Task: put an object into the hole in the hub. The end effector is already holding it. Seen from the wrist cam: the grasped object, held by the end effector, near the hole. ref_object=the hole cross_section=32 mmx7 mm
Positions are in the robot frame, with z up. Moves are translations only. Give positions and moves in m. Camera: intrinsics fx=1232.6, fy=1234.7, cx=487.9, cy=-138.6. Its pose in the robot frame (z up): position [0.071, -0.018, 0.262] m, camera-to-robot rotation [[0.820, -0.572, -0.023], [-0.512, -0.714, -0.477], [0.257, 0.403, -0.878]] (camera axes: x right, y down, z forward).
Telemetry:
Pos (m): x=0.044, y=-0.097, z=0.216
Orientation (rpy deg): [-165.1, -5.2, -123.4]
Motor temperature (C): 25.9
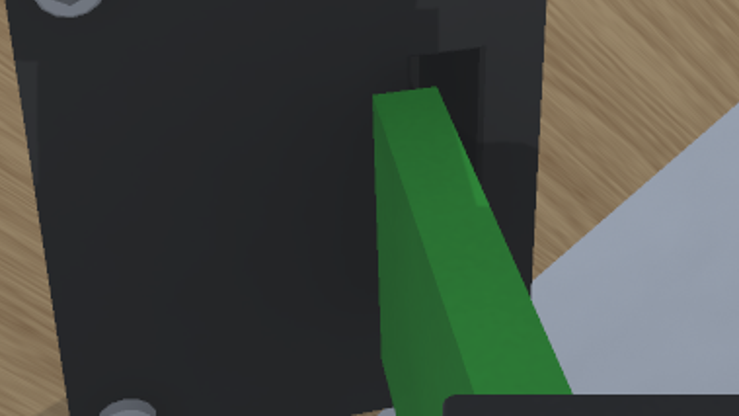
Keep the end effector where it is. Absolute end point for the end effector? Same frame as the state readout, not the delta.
x=0.044, y=-0.097, z=0.216
